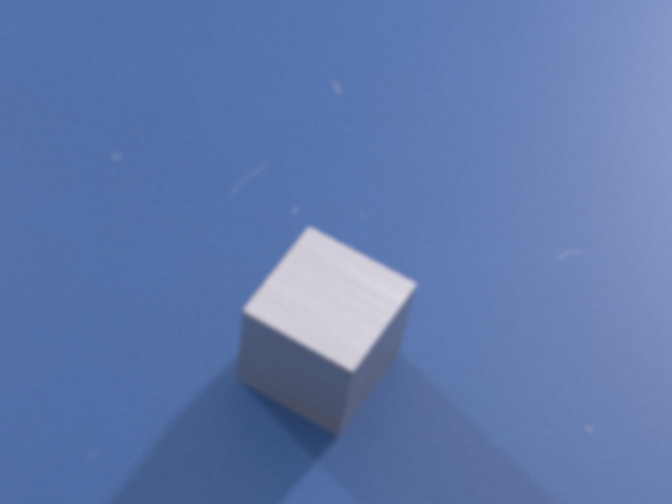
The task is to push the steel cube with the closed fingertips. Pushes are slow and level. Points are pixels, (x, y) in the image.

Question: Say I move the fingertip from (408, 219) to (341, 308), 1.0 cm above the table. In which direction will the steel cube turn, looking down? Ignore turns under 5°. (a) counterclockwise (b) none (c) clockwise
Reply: b
